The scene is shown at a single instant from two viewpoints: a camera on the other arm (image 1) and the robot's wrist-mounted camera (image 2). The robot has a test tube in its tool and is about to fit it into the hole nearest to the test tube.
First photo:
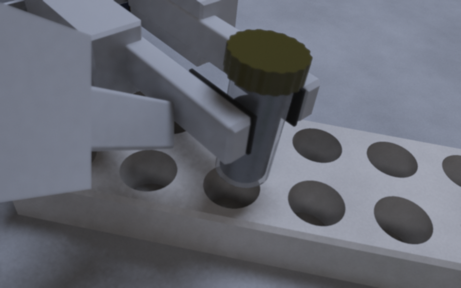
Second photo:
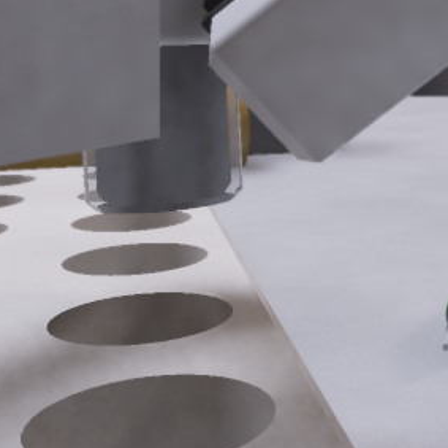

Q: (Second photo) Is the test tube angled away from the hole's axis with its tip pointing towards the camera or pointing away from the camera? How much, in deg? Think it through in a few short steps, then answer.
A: If it were straight, the test tube would be seen about 81° from end-on
It's seen about 83° from end-on
Its top leans 83 - 81 = 2° away from the camera, so its tip points towards the camera
Answer: Towards, 2°

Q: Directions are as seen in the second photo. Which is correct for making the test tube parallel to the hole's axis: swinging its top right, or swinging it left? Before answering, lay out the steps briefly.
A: Tip at [166, 202]
10 mm back along its center line: [161, 116]
If it were straight, that would be at [164, 116]
The difference has a component of 3.1 px left
At about 8.77 px/mm, that's 3.1 / 8.77 = 0.4 mm
Its top leans asin(0.4 / 10) = 2° that way, so its tip points right
Answer: Right

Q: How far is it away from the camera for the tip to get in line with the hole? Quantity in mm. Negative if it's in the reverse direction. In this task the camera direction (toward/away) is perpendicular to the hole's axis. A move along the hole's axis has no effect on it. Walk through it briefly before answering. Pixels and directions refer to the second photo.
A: The second photo: tip at [166, 202], hole at [142, 316]
The first photo: tip at [242, 169], hole at [231, 185]
Let g be the gap along the axis, d the offset away from the second photo's camera, and s the offset to the right in the second photo
s ≈ 2.9 mm
In the second photo it looks 12.6 mm out along the axis: 0.96 g + 0.27 d = 12.6
In the first photo it looks 2.5 mm across the axis (right is positive): 1.0 d - 0.08 s = 2.5
Solving: g = 12.4 mm, d = 2.7 mm
Answer: -2.7
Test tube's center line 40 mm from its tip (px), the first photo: [266, 63]
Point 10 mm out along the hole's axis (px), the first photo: [234, 166]
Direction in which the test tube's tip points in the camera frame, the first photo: [-0.14, 0.74, 0.66]
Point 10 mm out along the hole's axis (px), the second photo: [140, 228]
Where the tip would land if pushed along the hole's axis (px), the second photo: [167, 307]
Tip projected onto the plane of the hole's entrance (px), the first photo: [237, 193]

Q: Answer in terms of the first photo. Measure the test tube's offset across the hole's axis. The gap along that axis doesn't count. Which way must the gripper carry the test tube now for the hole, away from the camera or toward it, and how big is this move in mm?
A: Away from the camera, 3.1 mm.

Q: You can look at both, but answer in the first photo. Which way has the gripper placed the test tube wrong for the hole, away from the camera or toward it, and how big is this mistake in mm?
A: Toward the camera, 3.1 mm.
